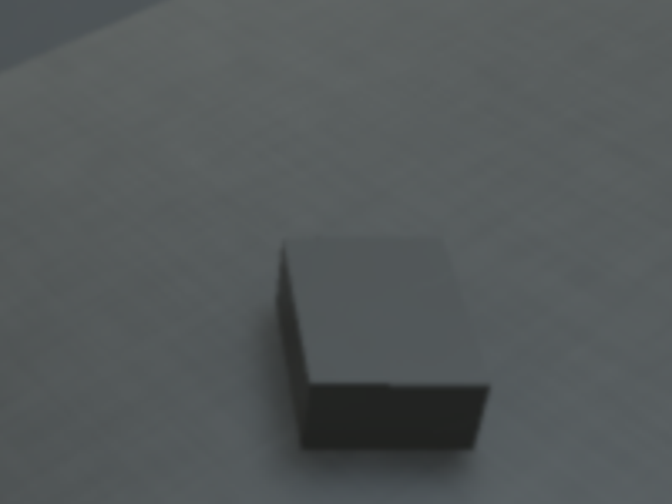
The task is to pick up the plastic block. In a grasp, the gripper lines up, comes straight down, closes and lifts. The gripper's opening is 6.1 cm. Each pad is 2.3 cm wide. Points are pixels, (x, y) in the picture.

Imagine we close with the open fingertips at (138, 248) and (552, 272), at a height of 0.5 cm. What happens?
It's held firmly, and lifts cleanly.
